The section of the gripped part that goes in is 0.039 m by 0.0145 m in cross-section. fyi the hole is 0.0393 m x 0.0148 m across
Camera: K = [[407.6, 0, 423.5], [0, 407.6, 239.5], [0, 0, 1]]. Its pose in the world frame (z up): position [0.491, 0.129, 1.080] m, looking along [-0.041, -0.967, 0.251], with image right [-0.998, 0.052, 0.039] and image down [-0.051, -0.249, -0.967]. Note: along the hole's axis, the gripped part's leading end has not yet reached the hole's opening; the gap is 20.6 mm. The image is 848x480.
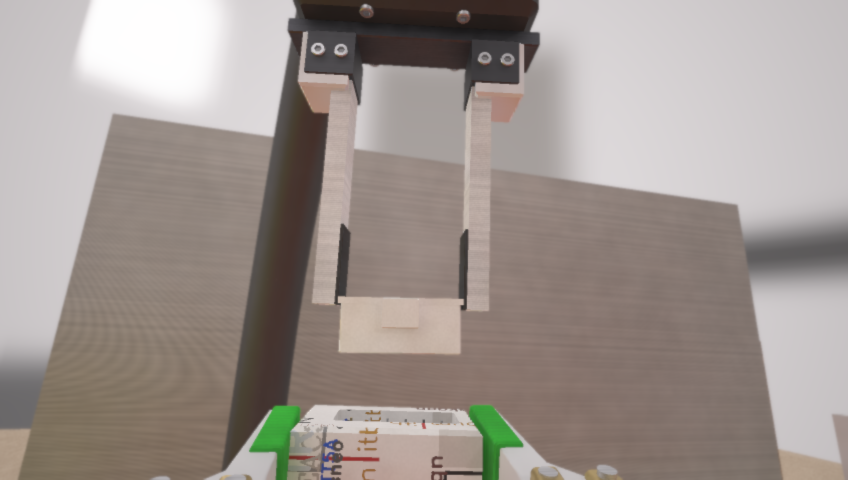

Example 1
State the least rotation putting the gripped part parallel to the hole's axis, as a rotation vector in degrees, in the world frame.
[2, -1, 0]

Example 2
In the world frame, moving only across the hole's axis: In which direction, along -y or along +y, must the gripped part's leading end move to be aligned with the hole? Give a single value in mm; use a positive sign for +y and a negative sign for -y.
0.0

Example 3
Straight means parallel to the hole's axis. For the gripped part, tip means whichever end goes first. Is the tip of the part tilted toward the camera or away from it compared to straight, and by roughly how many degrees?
Away from the camera, 2°

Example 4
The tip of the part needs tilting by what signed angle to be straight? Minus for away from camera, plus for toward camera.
+2°

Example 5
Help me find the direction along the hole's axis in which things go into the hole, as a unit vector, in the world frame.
[0.00, -0.07, -1.00]

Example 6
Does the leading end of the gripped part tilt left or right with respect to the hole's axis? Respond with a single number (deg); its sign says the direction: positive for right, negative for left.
1

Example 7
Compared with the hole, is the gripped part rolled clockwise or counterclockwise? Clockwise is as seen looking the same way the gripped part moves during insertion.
clockwise

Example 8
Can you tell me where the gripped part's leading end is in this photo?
(400, 351)

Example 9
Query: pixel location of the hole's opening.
(397, 416)

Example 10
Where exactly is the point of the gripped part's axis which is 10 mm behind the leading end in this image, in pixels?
(401, 320)

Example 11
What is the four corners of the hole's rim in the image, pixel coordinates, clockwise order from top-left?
(339, 409), (453, 412), (460, 423), (332, 420)

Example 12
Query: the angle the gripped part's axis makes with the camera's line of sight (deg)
84 degrees

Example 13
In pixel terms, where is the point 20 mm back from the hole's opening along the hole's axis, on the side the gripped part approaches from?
(400, 352)

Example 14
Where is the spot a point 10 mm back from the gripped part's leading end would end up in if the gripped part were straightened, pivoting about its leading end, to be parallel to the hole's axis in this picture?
(401, 320)

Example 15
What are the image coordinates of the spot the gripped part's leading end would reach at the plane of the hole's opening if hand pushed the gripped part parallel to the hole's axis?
(396, 416)

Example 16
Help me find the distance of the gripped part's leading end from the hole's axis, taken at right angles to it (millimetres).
0.0 mm
